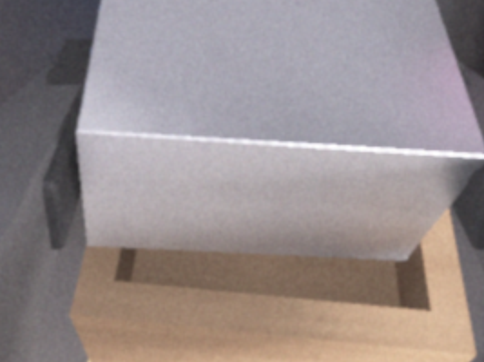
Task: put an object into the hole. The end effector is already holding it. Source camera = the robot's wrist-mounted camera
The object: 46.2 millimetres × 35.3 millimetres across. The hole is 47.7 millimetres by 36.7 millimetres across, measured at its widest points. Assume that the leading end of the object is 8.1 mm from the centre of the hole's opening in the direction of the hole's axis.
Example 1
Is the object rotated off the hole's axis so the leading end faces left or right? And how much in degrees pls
5 degrees left

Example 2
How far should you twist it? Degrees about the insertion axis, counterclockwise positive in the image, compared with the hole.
-5

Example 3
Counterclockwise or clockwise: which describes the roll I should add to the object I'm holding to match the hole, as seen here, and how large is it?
Clockwise, 5°.

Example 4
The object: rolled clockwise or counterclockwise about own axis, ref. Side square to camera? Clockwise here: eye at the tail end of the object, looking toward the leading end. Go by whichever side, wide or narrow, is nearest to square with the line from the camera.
counterclockwise

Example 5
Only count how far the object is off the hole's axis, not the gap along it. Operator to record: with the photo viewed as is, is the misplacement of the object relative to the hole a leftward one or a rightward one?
Leftward

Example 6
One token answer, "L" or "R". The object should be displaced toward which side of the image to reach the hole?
R

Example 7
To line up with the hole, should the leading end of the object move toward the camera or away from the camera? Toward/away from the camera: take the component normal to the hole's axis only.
toward

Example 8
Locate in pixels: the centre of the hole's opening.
x=273, y=186

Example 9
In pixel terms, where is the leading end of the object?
x=245, y=148

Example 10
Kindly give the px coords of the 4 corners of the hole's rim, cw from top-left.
x=152, y=90, x=401, y=110, x=431, y=311, x=114, y=281

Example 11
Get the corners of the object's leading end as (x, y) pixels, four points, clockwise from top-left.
x=115, y=56, x=365, y=74, x=404, y=261, x=87, y=246

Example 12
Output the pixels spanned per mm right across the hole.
5.9

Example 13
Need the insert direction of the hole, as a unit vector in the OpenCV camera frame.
[-0.02, 0.69, 0.72]

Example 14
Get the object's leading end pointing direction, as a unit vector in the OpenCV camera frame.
[-0.11, 0.68, 0.72]

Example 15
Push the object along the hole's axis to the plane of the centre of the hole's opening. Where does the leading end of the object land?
x=243, y=173
